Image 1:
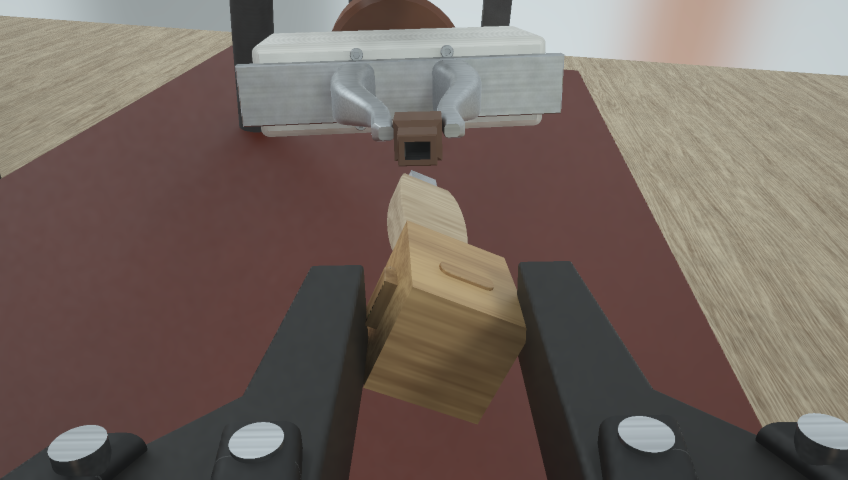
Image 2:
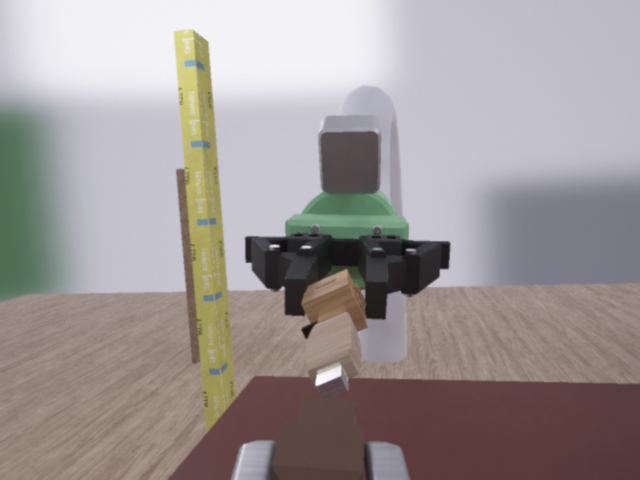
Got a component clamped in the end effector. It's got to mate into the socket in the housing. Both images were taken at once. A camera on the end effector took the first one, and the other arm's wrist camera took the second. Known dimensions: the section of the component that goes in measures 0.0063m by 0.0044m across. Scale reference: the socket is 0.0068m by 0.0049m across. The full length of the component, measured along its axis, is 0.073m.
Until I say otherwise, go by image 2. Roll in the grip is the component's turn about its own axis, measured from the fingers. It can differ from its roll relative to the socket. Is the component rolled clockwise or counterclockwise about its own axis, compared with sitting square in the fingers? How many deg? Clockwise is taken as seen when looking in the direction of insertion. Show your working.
Across its tip, its midline runs from (320, 393) to (344, 383)
Square in the fingers, that would run from (318, 388) to (345, 388)
So it's rolled about 25° clockwise
Answer: clockwise, 25 degrees

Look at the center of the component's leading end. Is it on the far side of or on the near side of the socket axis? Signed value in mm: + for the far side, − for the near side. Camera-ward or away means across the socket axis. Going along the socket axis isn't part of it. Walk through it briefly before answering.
Image 2: tip at (332, 388), socket at (329, 417)
Image 1: tip at (419, 182), socket at (417, 150)
Let g be the gap along the axis, d the offset away from image 2's camera, and s the offset to the right in image 2
s ≈ -0.3 mm
In image 2 it looks 6.3 mm out along the axis: 0.54 g - 0.84 d = 6.3
In image 1 it looks 7.5 mm out along the axis: 0.26 g + 0.95 d + 0.19 s = 7.5
Solving: g = 16.9 mm, d = 3.3 mm
Answer: 3.3

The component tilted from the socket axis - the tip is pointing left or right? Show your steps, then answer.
Tip at (332, 388)
50 mm back along its center line: (334, 316)
If it were straight, that would be at (343, 314)
The difference has a component of 8.2 px left
At about 2.92 px/mm, that's 8.2 / 2.92 = 2.8 mm
Its back end leans asin(2.8 / 50) = 3° that way, so its tip points right
Answer: right

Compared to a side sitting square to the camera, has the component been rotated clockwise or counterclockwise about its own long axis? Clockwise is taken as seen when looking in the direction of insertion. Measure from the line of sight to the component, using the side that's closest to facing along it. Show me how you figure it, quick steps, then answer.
Across its tip, its midline runs from (320, 393) to (344, 383)
Square to the camera, that would run from (318, 387) to (345, 389)
So it's rolled about 26° clockwise
Answer: clockwise

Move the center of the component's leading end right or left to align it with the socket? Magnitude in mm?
right, 0.3 mm

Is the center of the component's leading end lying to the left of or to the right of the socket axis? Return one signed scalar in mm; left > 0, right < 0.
0.3

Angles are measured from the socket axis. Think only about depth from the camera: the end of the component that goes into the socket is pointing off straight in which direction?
Toward the camera

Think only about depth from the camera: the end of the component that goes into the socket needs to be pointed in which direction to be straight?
Away from the camera

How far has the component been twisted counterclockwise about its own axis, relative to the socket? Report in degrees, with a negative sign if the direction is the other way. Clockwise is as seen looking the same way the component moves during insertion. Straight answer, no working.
-25
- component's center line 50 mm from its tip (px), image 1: (434, 279)
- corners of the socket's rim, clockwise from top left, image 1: (404, 141), (430, 141), (430, 159), (404, 160)
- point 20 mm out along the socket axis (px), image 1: (416, 173)
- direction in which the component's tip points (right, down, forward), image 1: [-0.06, -0.41, 0.91]
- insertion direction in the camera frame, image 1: [0.00, -0.39, 0.92]
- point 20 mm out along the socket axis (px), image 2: (336, 369)
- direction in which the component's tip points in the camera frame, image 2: [-0.04, 0.17, -0.98]
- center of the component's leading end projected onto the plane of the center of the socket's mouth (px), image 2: (325, 432)
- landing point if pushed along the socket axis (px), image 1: (420, 162)

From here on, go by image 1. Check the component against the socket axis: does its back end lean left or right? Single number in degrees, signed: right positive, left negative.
3
